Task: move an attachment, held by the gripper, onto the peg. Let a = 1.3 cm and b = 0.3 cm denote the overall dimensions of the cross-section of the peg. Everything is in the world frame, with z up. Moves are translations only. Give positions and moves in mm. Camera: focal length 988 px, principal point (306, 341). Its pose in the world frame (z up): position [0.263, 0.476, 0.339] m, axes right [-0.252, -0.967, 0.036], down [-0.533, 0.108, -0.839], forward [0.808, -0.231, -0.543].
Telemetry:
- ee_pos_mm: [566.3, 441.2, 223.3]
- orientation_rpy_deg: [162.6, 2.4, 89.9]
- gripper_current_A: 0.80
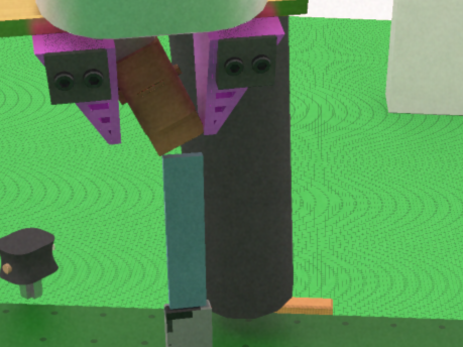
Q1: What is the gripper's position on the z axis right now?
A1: 223.3 mm

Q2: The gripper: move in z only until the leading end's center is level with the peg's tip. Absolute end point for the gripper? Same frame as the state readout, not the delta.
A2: [566.3, 441.2, 218.5]
